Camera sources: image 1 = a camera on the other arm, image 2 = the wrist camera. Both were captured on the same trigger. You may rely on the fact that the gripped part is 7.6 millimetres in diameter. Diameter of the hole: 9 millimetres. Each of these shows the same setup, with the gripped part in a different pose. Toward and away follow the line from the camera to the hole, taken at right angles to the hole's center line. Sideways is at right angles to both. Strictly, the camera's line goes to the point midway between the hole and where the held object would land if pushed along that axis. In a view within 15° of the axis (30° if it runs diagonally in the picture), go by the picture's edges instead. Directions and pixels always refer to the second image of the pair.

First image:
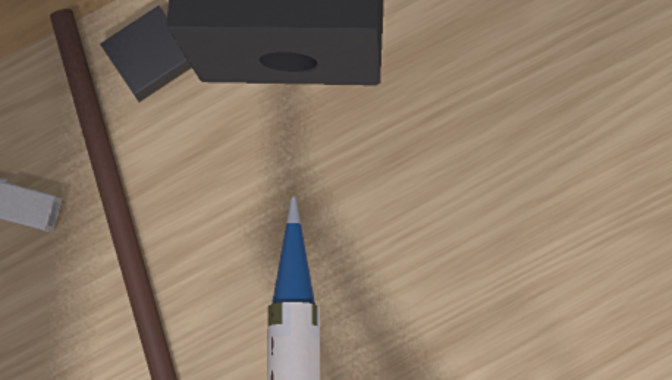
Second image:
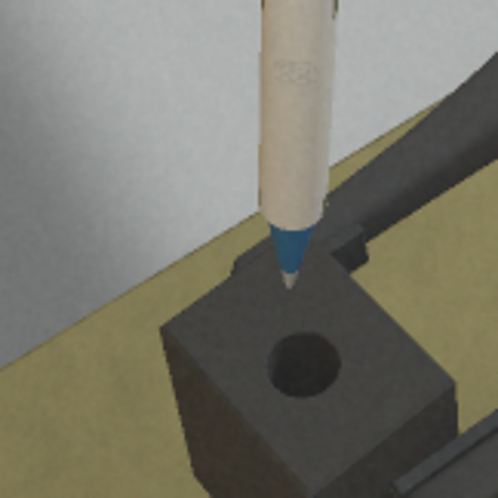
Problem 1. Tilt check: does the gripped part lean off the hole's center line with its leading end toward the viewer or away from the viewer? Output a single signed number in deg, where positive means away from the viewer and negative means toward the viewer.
1

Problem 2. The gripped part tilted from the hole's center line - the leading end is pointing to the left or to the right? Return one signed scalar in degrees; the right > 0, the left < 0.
-6
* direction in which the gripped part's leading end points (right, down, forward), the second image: [-0.01, 0.74, 0.67]

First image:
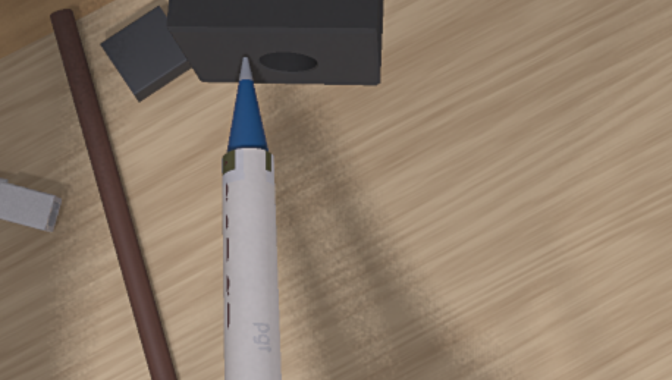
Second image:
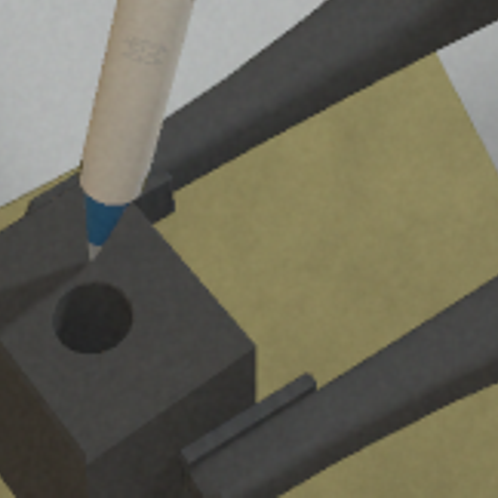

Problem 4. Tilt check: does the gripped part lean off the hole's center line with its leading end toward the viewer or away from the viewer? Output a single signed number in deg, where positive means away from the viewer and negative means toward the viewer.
2

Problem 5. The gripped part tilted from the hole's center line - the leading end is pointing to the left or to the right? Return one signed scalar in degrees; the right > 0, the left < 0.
-10
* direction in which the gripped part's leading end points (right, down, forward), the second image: [-0.19, 0.71, 0.68]

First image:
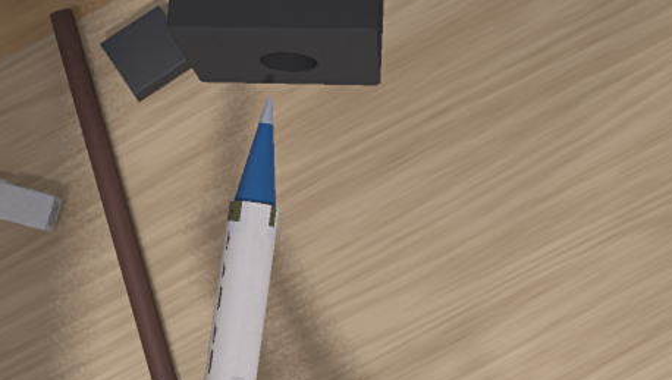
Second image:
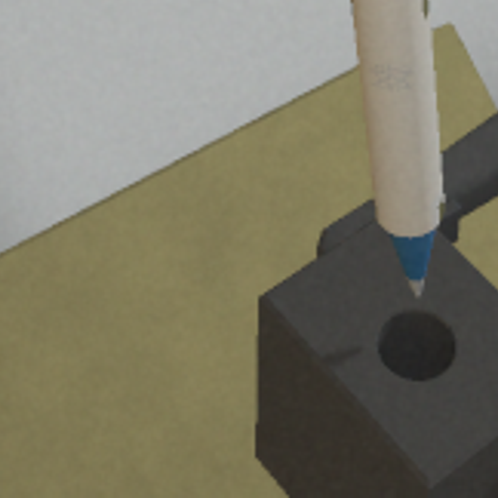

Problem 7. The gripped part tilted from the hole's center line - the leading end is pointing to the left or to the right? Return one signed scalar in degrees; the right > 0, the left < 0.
7
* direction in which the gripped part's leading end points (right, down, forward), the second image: [0.11, 0.74, 0.66]

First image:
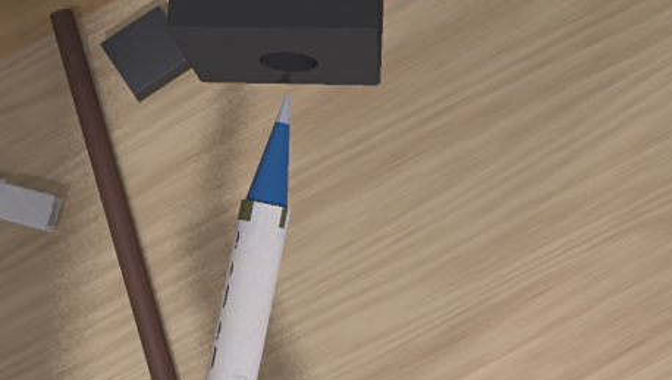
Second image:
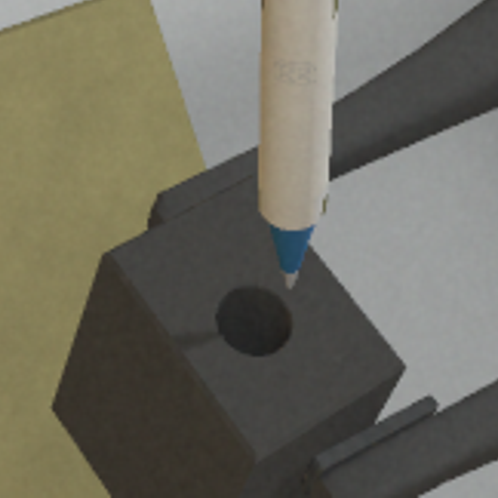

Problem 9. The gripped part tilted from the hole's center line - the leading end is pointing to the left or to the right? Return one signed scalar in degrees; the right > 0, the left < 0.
12
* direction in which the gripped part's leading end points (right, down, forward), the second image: [-0.01, 0.74, 0.67]

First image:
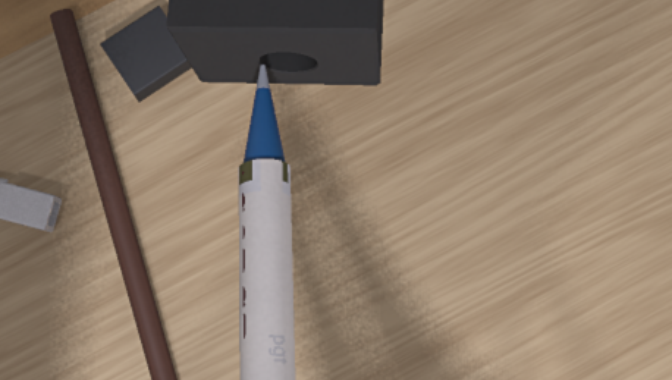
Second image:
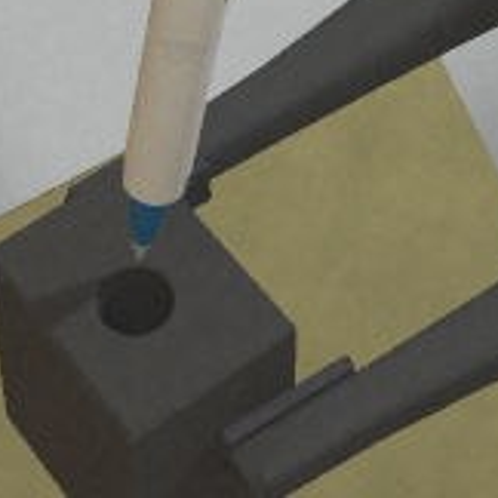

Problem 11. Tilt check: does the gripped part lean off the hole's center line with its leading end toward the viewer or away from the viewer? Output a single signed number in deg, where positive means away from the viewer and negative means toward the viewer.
2

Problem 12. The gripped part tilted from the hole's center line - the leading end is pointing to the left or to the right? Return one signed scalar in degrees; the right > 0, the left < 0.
-8
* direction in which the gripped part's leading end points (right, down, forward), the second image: [-0.15, 0.71, 0.68]
